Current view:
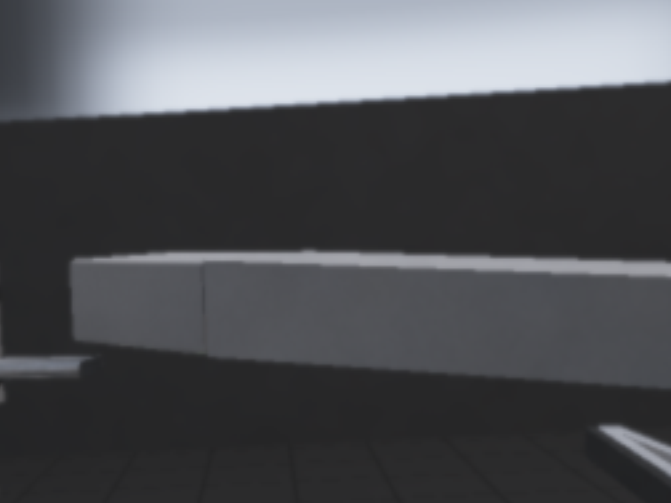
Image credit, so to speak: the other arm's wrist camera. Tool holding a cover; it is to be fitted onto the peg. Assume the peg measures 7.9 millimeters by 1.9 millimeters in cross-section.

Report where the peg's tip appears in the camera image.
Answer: (91, 366)
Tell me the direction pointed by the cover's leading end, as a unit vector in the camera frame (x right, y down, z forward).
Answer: [-0.67, -0.02, 0.75]
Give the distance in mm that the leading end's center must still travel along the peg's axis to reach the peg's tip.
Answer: 5.0 mm
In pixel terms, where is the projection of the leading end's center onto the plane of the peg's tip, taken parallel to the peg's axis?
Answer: (84, 297)
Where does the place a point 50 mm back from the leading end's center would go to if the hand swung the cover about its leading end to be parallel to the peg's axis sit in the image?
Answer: (563, 275)
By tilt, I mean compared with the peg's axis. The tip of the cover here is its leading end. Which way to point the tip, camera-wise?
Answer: Toward the camera.
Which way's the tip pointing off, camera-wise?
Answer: Away from the camera.
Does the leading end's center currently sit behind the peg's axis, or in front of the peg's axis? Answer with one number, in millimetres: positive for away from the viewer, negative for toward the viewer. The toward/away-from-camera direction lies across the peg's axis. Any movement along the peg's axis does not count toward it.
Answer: -1.4
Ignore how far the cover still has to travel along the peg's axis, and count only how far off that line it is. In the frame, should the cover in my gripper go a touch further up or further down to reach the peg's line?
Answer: down
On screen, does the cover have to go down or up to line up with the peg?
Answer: Down
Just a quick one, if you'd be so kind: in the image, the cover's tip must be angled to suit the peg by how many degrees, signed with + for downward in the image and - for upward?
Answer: +4°
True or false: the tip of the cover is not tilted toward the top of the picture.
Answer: False
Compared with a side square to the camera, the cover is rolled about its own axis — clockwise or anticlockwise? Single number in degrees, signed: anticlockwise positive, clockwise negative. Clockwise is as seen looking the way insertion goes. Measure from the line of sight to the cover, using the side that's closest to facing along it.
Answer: 7
